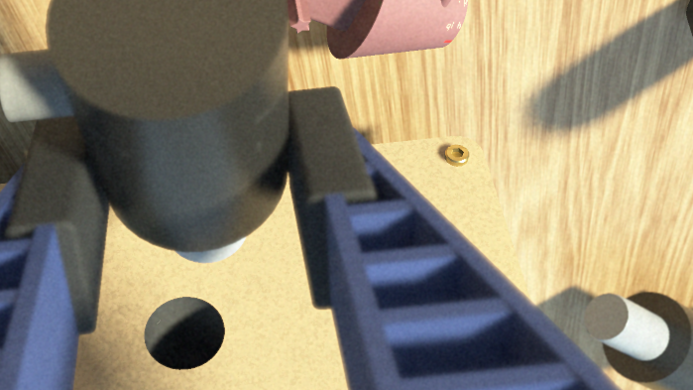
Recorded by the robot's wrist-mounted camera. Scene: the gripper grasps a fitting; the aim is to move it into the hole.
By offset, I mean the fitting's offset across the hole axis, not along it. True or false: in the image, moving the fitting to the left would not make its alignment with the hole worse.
True

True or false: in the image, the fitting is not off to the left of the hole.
True

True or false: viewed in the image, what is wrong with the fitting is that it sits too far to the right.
True

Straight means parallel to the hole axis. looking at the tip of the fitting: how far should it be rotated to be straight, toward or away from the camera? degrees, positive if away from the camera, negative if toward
-11°

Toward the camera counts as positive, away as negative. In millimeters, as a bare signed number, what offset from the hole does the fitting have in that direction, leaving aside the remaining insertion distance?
-5.8
